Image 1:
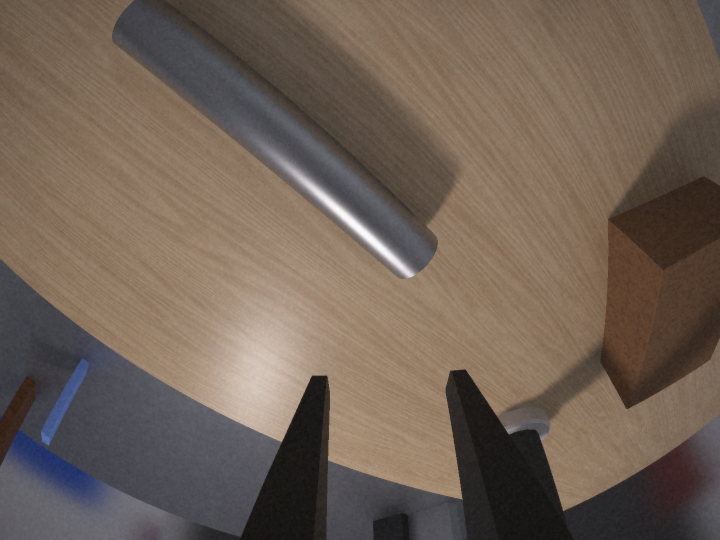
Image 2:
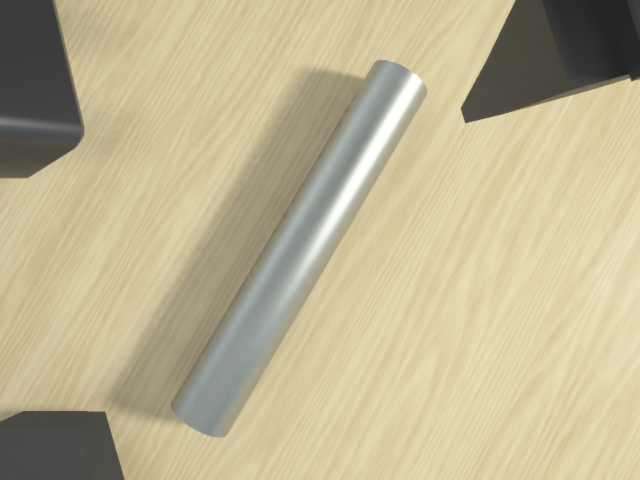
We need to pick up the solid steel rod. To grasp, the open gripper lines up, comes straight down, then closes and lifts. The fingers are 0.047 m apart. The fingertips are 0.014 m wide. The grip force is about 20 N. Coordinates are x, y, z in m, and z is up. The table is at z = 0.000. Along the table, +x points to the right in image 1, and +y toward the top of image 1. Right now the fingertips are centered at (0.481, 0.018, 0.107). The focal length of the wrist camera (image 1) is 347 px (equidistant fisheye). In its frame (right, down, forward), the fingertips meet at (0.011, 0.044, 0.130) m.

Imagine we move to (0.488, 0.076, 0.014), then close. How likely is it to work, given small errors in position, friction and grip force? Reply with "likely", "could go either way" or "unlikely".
unlikely

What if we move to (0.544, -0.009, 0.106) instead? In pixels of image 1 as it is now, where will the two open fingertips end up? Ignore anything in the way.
(468, 412) and (554, 399)

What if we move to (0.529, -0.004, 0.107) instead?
(438, 410) and (532, 398)

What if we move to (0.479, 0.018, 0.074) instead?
(327, 326) and (428, 323)

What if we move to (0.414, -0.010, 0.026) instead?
(234, 304) and (305, 304)
